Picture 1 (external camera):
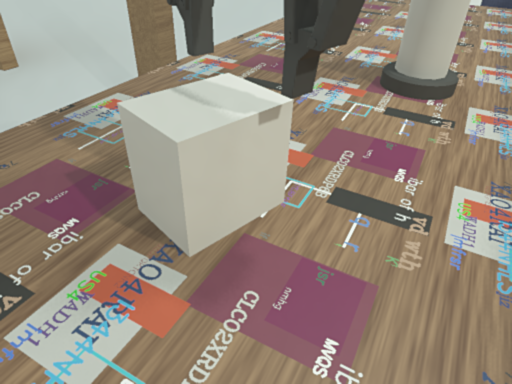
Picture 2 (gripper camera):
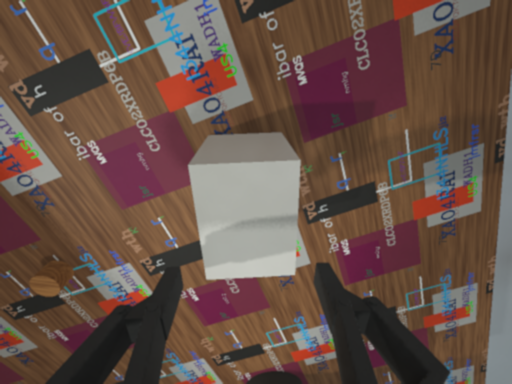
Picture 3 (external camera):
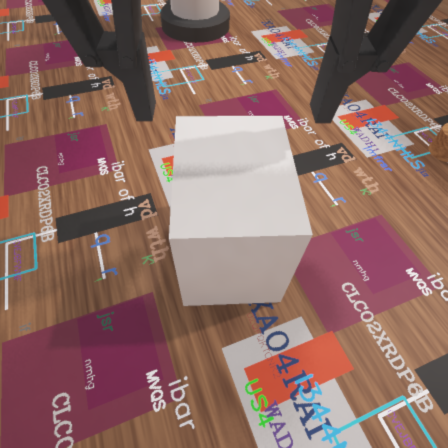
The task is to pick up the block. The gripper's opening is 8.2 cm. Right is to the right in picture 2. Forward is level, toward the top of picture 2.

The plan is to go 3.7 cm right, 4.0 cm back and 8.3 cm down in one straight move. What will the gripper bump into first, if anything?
The block
